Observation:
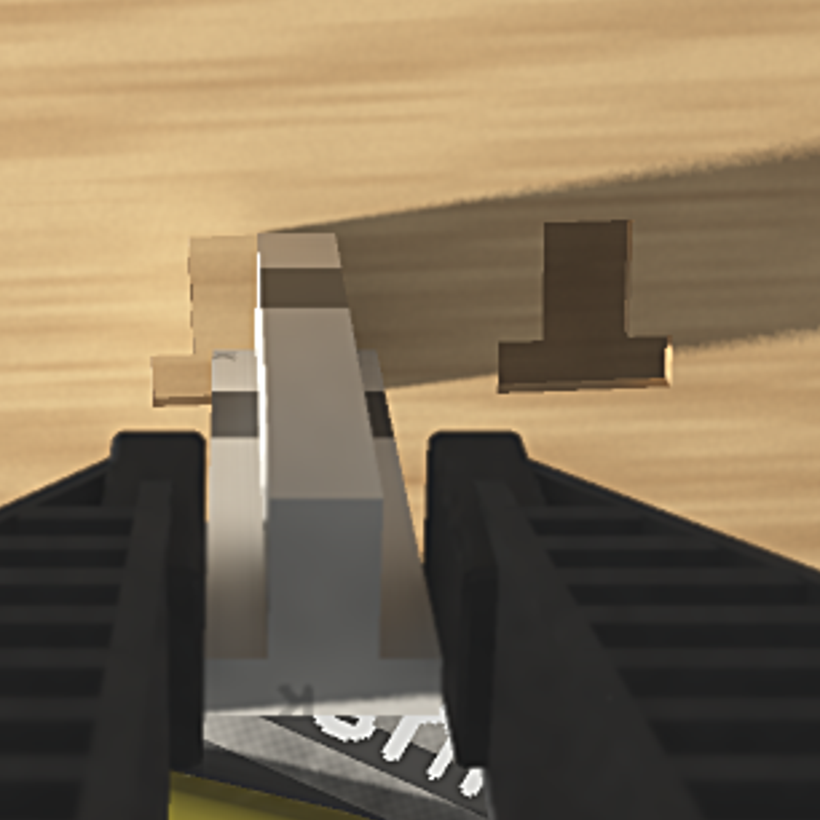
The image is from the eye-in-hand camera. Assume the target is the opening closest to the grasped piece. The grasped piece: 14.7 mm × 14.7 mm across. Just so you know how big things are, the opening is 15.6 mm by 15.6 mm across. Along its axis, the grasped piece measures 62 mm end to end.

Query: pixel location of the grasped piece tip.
[294, 313]
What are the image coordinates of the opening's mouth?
[235, 321]
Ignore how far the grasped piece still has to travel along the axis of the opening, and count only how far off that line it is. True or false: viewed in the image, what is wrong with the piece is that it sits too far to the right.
True
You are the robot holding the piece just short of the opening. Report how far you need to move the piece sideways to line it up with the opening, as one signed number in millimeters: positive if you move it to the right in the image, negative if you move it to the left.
-5.3 mm
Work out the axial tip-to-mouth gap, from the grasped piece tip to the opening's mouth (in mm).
0.1
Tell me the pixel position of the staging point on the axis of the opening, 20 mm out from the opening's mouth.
[236, 395]
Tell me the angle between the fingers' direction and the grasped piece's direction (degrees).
0
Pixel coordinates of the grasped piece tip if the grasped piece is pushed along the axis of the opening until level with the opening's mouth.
[294, 313]
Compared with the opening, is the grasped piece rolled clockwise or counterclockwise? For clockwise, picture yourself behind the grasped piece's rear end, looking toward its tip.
clockwise
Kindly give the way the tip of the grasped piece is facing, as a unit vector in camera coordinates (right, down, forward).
[0.00, -0.39, 0.92]
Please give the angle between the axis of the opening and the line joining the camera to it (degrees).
17
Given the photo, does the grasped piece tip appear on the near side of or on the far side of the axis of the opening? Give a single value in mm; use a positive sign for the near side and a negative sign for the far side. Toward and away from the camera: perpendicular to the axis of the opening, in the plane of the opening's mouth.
0.4
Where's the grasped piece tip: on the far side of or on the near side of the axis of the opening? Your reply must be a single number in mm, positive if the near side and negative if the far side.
0.4
